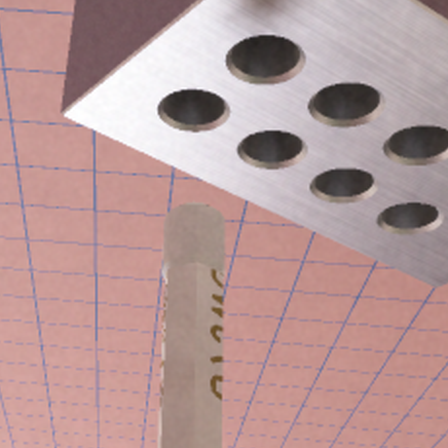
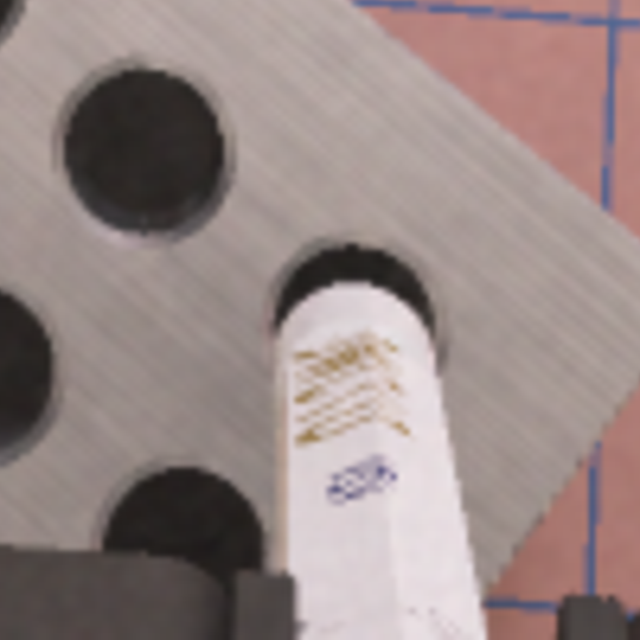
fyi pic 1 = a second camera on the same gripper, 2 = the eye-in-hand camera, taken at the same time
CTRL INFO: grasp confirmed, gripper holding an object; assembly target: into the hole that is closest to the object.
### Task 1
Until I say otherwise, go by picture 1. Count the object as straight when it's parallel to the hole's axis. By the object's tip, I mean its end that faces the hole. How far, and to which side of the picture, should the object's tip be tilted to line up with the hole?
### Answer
2° to the right
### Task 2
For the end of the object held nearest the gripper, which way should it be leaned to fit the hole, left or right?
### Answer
left
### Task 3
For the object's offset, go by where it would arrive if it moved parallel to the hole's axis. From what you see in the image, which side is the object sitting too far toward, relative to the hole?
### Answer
The right
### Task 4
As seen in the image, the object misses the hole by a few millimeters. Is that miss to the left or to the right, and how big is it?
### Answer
To the right, 1 mm
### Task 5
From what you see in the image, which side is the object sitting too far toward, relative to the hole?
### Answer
The right
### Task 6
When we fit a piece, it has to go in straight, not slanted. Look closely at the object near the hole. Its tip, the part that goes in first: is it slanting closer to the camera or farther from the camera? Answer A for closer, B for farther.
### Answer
B
